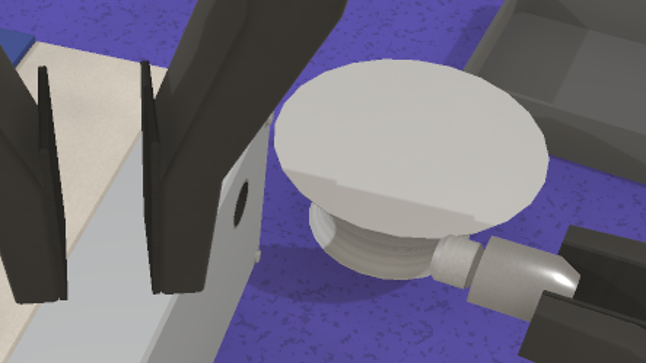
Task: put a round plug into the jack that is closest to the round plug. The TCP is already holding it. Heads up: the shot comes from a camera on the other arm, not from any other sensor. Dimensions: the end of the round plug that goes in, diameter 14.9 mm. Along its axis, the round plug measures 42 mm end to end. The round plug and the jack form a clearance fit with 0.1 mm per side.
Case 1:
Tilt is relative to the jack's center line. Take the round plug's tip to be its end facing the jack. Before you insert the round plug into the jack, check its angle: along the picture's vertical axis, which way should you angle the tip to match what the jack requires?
Down
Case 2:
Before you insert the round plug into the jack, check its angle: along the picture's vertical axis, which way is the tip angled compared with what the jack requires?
Up
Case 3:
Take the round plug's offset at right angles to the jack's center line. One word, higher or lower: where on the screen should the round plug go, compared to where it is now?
higher
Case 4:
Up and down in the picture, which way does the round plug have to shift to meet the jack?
Up
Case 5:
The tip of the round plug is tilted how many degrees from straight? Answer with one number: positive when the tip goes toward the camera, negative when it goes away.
-8°
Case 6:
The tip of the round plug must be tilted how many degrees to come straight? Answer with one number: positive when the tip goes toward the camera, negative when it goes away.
+8°
